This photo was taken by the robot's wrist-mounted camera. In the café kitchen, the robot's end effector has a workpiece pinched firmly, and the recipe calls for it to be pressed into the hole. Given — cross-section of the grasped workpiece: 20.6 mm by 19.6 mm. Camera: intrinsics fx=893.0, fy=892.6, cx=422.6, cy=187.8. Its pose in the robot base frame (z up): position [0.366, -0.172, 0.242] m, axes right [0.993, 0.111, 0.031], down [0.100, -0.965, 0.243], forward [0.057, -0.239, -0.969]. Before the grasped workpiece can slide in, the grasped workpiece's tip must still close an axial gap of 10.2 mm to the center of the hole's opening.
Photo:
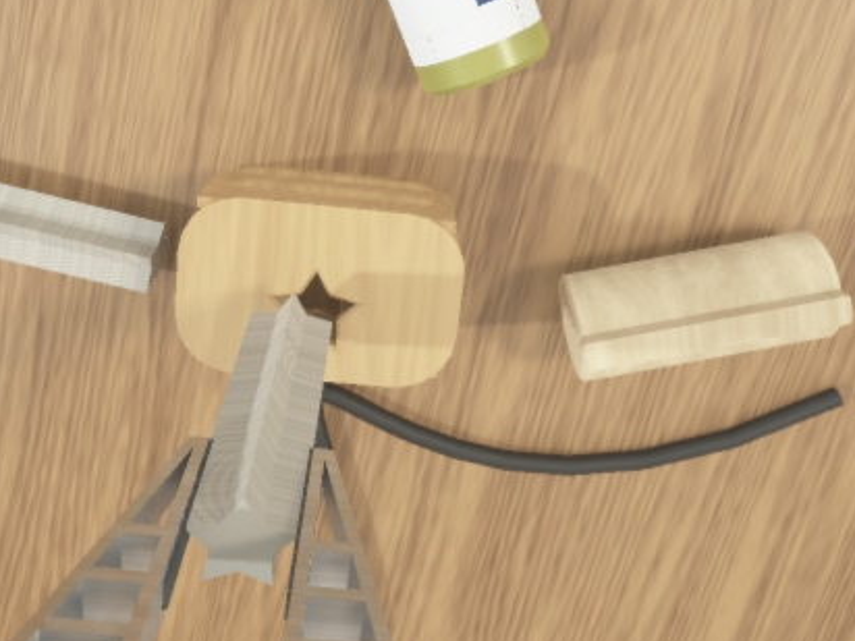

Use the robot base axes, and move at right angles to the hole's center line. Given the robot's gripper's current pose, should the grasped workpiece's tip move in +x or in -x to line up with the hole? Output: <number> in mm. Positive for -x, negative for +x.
-4.8

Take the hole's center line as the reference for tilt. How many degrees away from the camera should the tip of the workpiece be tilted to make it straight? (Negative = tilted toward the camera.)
8.1°

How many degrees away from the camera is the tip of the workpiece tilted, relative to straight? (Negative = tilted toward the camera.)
-8.1°

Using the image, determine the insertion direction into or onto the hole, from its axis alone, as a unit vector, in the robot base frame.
[0.00, 0.00, -1.00]

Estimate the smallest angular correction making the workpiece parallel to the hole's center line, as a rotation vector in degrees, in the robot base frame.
[-8, 0, 0]
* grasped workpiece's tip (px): (290, 329)
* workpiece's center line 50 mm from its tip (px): (260, 458)
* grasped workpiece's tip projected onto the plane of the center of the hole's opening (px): (295, 314)
